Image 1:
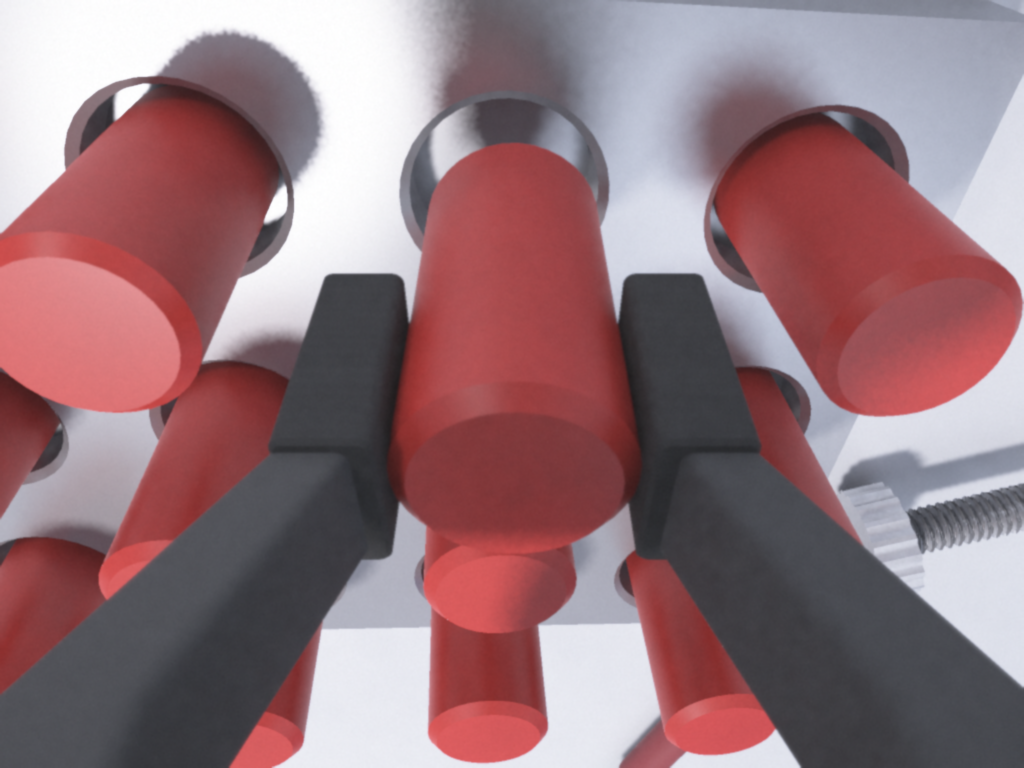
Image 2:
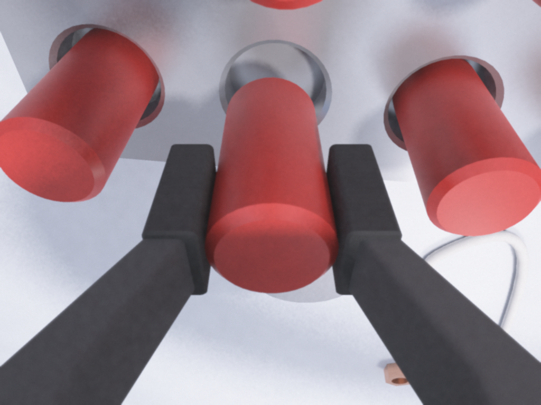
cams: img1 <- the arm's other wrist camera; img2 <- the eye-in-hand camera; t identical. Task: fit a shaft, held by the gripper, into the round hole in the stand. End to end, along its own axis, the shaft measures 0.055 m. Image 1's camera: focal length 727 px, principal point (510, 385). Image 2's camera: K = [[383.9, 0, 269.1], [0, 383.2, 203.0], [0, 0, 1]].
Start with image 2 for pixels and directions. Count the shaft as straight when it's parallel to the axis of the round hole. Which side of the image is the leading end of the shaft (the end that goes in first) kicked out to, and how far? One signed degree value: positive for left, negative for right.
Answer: 3°
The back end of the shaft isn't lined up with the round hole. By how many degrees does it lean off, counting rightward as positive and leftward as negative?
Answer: +3°
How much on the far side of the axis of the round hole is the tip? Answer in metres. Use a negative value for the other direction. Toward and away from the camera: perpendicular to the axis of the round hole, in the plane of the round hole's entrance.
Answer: 0.0013
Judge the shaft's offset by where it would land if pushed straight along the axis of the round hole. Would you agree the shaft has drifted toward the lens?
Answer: No
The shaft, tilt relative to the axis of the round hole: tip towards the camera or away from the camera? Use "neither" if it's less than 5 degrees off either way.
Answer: neither
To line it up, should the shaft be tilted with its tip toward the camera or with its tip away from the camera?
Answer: Tilt it 3° with its tip toward the camera.
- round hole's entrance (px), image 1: (505, 198)
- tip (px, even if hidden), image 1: (513, 217)
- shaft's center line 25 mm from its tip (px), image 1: (513, 314)
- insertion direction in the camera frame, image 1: [-0.06, -0.63, 0.77]
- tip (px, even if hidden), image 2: (270, 116)
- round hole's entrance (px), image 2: (275, 96)
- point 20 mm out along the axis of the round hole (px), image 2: (271, 133)
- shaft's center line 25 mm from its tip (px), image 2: (271, 167)
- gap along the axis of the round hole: 0.0096 m
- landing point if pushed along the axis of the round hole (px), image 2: (272, 99)
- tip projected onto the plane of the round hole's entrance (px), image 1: (509, 191)
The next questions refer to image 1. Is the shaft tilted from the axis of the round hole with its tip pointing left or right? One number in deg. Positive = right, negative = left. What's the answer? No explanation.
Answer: 4
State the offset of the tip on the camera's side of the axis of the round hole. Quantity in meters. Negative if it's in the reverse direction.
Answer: 0.0011
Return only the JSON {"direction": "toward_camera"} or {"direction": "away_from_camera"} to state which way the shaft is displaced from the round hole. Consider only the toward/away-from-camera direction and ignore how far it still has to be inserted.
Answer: {"direction": "toward_camera"}
